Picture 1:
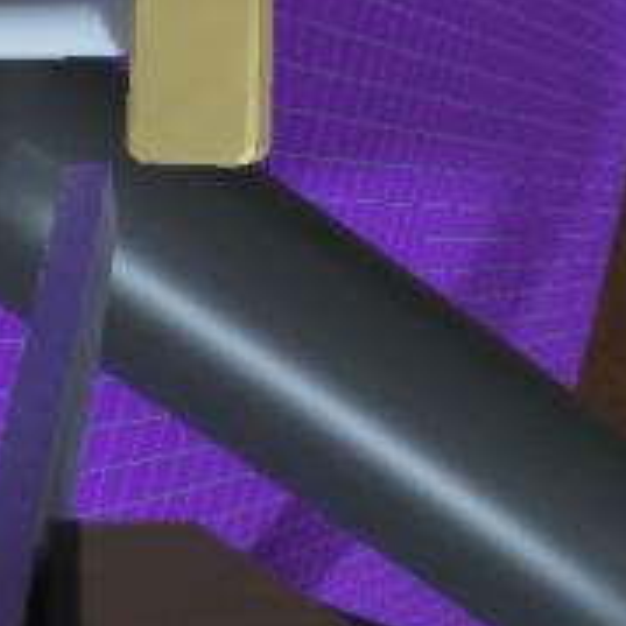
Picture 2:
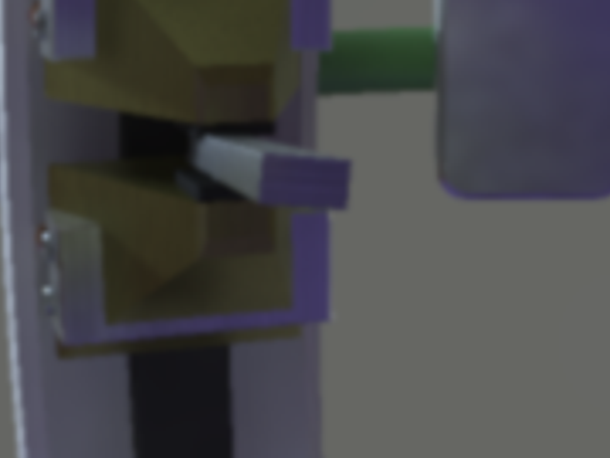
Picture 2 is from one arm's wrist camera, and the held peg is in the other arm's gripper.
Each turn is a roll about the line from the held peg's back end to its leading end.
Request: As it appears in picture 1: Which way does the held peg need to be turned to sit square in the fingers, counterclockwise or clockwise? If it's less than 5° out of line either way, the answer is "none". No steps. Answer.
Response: Clockwise
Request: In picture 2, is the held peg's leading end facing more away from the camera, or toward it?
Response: Toward
